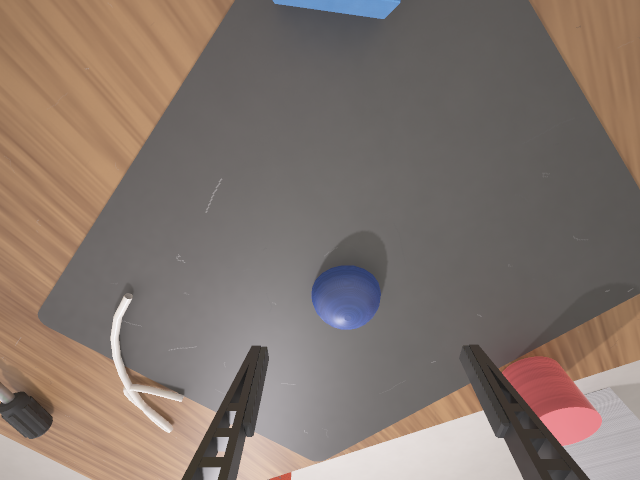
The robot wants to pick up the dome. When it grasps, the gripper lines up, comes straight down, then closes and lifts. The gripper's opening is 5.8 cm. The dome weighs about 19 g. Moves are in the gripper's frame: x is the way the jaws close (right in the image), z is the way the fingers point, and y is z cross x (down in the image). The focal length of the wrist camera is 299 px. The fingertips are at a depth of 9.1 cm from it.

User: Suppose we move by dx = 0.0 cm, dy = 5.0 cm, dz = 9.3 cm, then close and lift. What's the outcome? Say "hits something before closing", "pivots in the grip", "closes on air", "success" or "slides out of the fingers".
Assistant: slides out of the fingers
